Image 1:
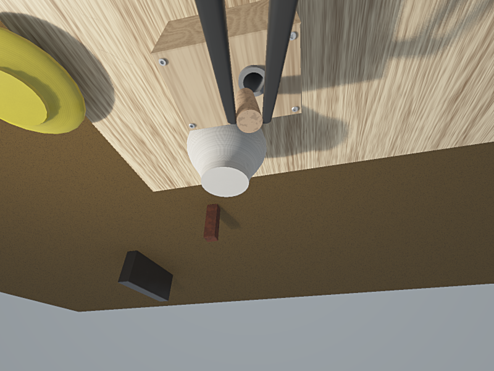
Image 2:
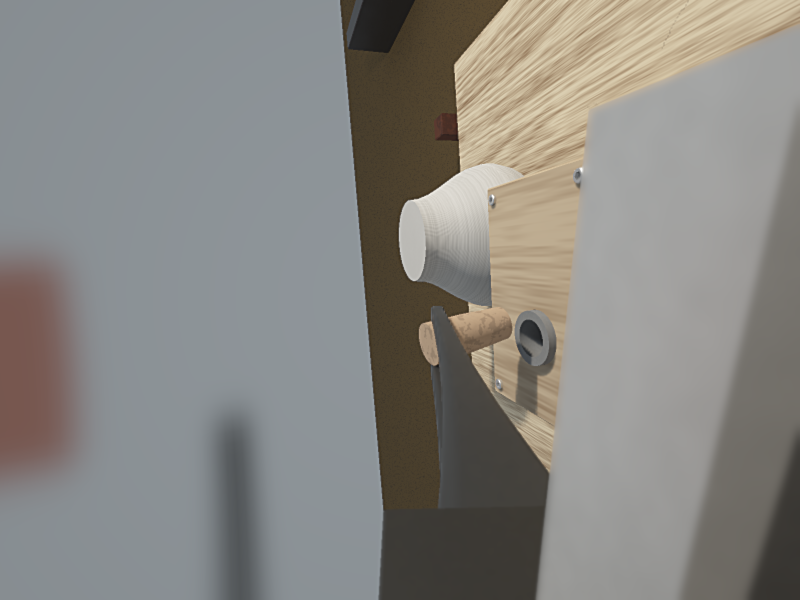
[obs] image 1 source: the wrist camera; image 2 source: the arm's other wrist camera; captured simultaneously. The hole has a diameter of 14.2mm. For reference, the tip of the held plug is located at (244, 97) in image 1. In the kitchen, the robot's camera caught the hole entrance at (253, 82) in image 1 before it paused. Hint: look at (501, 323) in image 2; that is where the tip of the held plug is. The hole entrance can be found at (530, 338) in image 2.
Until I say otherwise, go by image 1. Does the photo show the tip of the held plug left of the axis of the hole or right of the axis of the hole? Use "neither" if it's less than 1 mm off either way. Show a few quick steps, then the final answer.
Leading end at (244, 97), hole at (253, 82)
Gap along the axis ≈ 10.2 mm
Pushed straight in, it lands at (244, 88)
Its miss has a component of 8.9 px left
Scale that way ≈ 1.48 px/mm
Offset = 8.9 / 1.48 = 6.0 mm
=> left
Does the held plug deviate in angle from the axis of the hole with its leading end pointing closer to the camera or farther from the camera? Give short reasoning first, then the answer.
If it were straight, the held plug would be seen about 32° from end-on
It's seen about 26° from end-on
Its back end leans 32 - 26 = 6° closer to the camera, so its leading end points farther from the camera
=> farther
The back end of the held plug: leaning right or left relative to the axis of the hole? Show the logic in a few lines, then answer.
Leading end at (244, 97)
30 mm back along its center line: (249, 121)
If it were straight, that would be at (245, 126)
The difference has a component of 4.8 px right
At about 1.75 px/mm, that's 4.8 / 1.75 = 2.7 mm
Its back end leans asin(2.7 / 30) = 5° that way, so its leading end points left
=> right
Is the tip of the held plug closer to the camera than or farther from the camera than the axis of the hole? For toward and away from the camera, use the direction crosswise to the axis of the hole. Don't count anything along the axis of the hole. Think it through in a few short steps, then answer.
Image 1: leading end at (244, 97), hole at (253, 82)
Image 2: leading end at (501, 323), hole at (530, 338)
Let g be the gap along the axis, d the offset away from image 1's camera, and s the offset to the right in image 1
s ≈ -6.0 mm
In image 1 it looks 8.3 mm out along the axis: 0.48 g + 0.88 d + 0.03 s = 8.3
In image 2 it looks 9.0 mm out along the axis: 0.82 g + 0.51 d + 0.25 s = 9.0
Solving: g = 10.3 mm, d = 4.0 mm
=> farther
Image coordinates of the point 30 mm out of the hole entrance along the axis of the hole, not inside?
(254, 109)
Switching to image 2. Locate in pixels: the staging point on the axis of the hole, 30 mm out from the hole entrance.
(457, 349)
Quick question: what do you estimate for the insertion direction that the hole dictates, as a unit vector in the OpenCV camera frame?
[0.95, -0.10, 0.31]
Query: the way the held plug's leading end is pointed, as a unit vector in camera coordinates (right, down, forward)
[0.90, -0.21, 0.37]
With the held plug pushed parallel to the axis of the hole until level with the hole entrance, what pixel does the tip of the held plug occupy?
(525, 319)
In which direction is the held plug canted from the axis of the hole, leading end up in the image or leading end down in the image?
up
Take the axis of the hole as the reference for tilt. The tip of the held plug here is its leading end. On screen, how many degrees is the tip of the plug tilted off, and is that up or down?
7°, up
